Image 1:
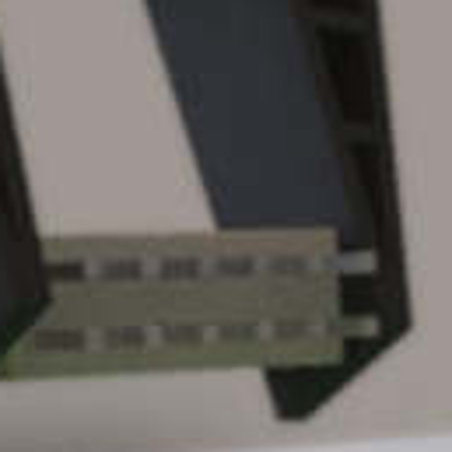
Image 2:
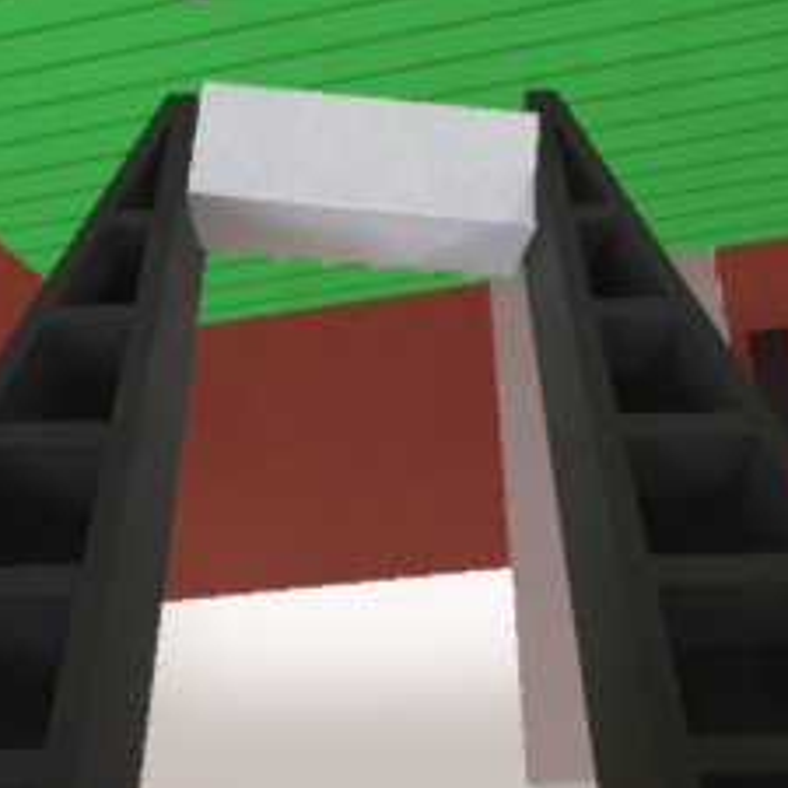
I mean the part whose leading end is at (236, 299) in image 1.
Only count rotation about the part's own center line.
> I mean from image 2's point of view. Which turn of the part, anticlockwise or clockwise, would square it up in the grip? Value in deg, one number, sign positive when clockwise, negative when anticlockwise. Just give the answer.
-5
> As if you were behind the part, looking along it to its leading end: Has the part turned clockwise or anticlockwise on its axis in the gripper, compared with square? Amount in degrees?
Clockwise, 5 deg
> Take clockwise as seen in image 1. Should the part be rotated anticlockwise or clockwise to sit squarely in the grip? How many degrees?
Clockwise, 5 deg
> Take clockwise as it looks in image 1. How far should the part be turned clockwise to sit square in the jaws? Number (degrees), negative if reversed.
5
